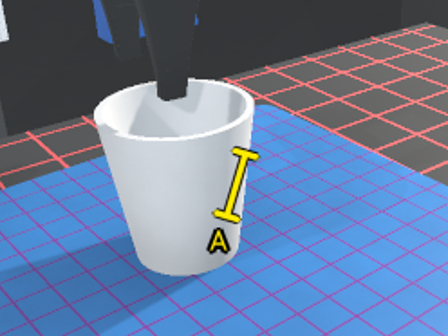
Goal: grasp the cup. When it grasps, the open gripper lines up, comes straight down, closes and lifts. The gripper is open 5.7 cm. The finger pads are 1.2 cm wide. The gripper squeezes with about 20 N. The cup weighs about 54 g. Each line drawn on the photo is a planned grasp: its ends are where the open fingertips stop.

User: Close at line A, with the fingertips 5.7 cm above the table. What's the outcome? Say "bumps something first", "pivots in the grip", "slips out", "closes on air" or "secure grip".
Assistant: bumps something first
